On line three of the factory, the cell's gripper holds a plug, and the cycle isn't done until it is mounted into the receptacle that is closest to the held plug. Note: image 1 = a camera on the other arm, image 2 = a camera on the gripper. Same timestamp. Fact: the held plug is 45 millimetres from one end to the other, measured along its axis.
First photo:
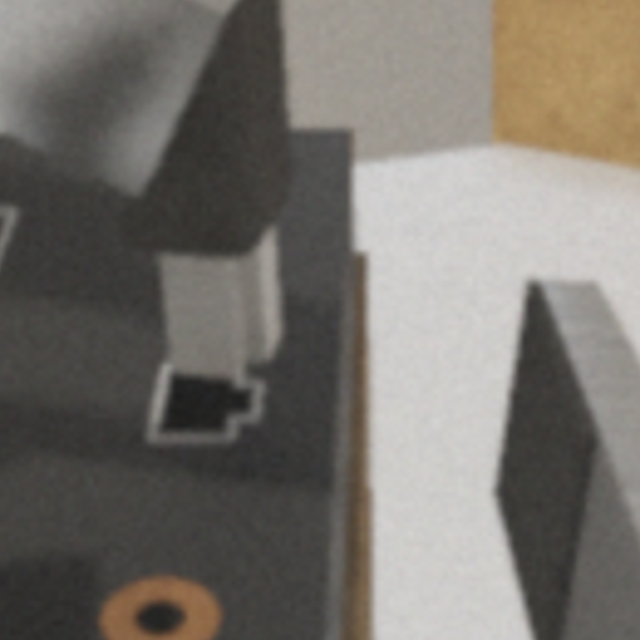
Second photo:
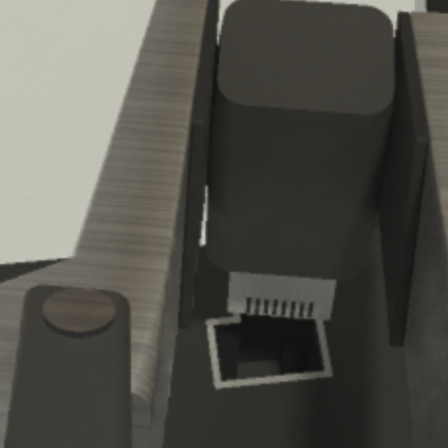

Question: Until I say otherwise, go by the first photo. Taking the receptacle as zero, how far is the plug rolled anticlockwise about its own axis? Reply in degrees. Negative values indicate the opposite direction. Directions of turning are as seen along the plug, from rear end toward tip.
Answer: -11
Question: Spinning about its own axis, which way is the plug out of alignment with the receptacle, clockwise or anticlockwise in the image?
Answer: It's out clockwise.
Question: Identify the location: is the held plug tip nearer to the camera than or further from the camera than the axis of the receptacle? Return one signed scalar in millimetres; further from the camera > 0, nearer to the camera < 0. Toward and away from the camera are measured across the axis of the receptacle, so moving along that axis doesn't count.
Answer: -1.7
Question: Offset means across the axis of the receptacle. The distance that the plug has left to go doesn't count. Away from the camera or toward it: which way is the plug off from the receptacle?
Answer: toward
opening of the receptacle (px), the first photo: (197, 401)
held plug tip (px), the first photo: (220, 345)
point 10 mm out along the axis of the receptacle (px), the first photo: (191, 318)
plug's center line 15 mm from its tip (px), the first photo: (210, 214)
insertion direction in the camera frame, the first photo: [0.09, 0.89, 0.45]
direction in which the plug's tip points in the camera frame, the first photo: [0.10, 0.89, 0.45]
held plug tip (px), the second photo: (279, 290)
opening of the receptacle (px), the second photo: (268, 347)
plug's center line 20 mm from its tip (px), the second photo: (290, 197)
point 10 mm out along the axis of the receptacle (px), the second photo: (272, 305)
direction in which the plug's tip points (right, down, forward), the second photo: [-0.02, 0.67, 0.74]
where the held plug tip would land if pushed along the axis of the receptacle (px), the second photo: (276, 323)
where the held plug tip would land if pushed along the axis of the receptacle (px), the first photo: (225, 408)
